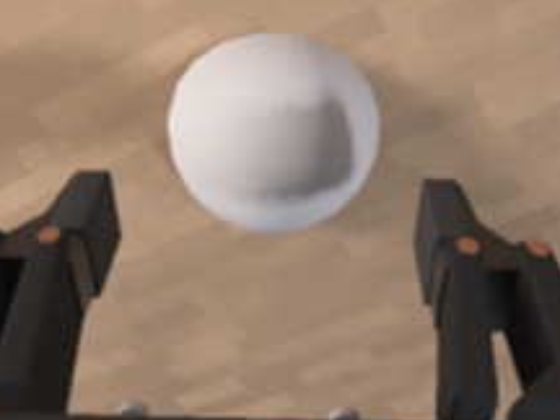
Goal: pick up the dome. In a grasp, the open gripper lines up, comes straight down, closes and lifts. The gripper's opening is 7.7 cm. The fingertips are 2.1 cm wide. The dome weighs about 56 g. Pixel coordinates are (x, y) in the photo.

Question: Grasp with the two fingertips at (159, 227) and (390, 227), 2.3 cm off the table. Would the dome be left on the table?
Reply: Yes
